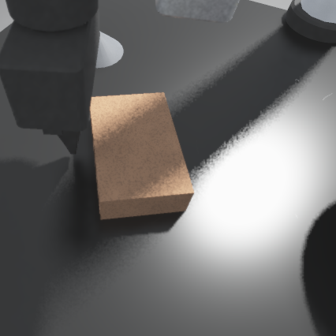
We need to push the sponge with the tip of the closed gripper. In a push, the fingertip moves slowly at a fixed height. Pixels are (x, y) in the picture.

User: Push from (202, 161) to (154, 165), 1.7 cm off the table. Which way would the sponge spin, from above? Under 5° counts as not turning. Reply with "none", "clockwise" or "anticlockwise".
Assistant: clockwise
